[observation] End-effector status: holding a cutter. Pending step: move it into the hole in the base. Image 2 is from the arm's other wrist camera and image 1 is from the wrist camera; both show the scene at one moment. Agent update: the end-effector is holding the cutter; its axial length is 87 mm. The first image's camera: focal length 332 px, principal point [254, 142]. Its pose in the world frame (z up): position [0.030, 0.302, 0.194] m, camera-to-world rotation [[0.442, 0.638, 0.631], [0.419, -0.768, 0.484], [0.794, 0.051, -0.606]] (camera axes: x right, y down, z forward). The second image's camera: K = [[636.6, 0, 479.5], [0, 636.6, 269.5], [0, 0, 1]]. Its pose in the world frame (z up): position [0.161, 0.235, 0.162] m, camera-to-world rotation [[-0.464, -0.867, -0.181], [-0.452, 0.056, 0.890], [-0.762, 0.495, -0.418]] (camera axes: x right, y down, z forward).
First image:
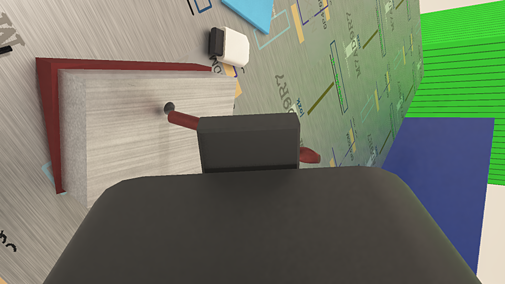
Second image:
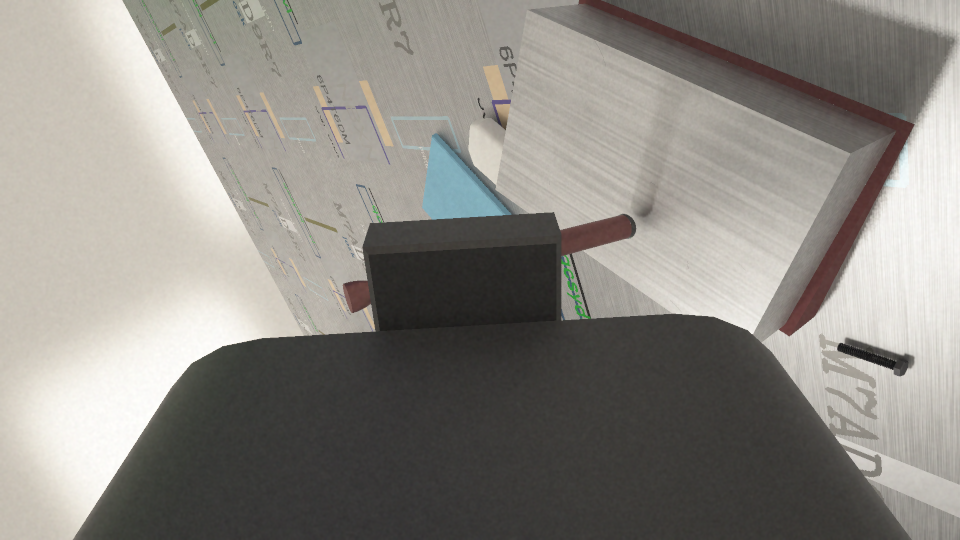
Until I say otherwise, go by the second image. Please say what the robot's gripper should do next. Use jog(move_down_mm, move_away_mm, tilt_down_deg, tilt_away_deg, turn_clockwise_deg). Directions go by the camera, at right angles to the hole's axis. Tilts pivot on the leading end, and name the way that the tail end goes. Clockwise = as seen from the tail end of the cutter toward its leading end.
jog(0.0, 4.0, 7, -7, 0)
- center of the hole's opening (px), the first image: [169, 108]
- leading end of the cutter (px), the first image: [171, 116]
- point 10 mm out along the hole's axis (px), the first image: [181, 112]
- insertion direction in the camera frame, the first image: [-0.78, -0.29, 0.55]
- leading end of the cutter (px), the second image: [624, 226]
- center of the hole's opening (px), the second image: [625, 226]
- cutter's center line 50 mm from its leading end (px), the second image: [482, 263]
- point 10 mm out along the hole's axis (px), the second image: [604, 235]
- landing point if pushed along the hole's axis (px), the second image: [634, 222]
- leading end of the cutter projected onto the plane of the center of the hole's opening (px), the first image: [165, 114]
